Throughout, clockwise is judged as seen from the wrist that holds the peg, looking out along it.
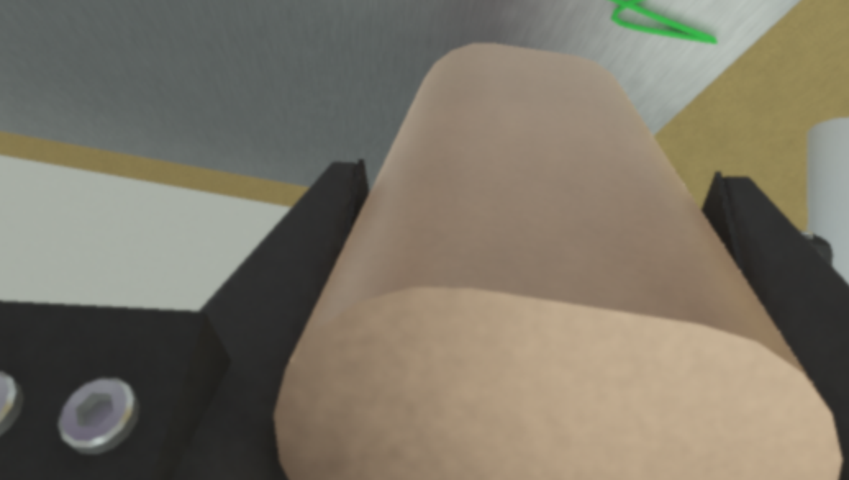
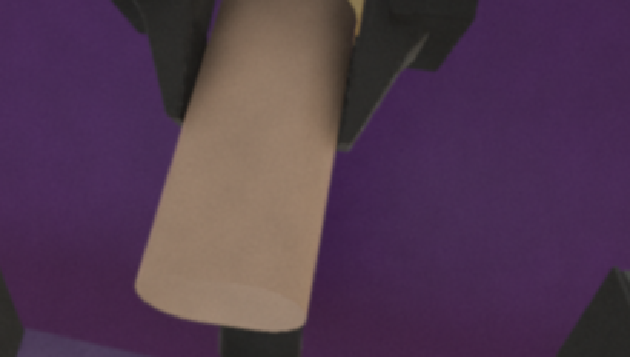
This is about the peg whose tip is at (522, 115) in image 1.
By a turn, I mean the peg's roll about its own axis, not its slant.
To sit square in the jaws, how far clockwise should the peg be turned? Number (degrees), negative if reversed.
-7
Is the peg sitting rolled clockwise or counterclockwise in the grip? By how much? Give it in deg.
Clockwise, 7 deg
